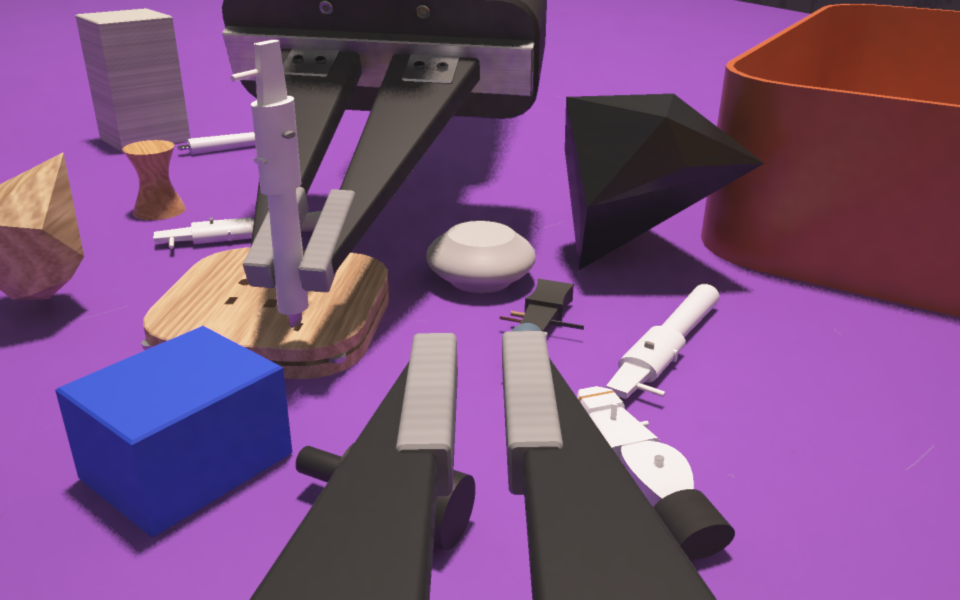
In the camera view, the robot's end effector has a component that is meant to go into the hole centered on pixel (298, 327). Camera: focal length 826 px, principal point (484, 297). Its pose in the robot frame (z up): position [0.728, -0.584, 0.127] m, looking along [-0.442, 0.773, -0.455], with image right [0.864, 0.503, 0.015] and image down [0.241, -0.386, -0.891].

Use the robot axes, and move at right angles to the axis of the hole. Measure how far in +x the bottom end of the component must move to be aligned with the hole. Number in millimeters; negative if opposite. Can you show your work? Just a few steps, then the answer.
Move right ≈ 0.8 mm, along [0.72, 0.70, 0.00]
Move away from the camera ≈ 9.9 mm, along [-0.70, 0.72, 0.00]
x: 0.8 × 0.72 + 9.9 × -0.7 = -6.4 mm
=> -6.4
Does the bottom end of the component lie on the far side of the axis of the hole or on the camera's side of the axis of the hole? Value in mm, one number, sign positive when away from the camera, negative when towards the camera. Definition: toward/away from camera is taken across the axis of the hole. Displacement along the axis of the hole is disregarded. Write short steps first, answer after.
Lower end at (295, 325), hole at (298, 327)
Gap along the axis ≈ 6.0 mm
Pushed straight in, it lands at (297, 344)
Its miss has a component of 17.0 px towards the camera
Scale that way ≈ 1.71 px/mm
Offset = 17.0 / 1.71 = 9.9 mm
=> -9.9
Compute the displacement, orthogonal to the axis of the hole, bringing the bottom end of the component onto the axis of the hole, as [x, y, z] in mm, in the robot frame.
[-6.4, 7.6, 0.0]
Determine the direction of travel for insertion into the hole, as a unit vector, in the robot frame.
[0.00, 0.00, -1.00]
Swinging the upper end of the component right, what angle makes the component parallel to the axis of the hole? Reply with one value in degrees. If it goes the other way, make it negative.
0
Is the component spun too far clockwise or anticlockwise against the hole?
clockwise
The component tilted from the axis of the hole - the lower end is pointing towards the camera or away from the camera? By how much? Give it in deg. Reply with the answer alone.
1° away
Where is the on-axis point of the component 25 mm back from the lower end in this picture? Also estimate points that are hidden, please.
(286, 242)
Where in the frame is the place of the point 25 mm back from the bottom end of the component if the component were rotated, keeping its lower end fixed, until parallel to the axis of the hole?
(286, 241)
